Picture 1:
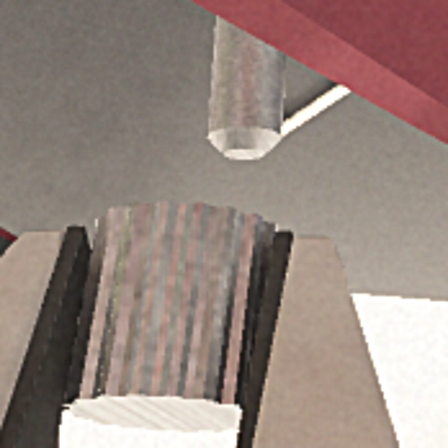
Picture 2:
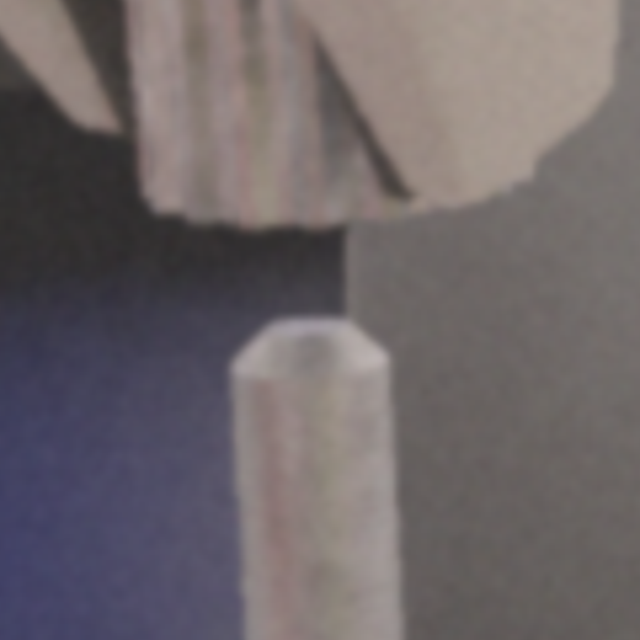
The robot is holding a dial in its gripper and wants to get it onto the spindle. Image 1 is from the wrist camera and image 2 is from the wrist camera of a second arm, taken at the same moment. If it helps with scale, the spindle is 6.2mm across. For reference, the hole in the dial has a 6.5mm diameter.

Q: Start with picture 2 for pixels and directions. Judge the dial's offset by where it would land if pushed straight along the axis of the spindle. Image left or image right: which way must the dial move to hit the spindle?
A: Image left
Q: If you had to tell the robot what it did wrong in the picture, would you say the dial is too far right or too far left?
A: I'd say it's too far right.
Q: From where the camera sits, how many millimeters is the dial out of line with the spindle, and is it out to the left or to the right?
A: 2 mm, to the right
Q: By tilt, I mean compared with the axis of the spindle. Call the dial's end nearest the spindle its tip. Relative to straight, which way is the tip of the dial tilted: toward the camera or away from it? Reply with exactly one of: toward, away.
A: away
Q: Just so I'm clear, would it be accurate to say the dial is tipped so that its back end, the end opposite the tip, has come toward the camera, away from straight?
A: Yes
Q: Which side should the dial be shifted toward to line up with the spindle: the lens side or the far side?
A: the far side
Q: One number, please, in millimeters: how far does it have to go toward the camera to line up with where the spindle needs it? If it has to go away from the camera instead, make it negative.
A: -4 mm
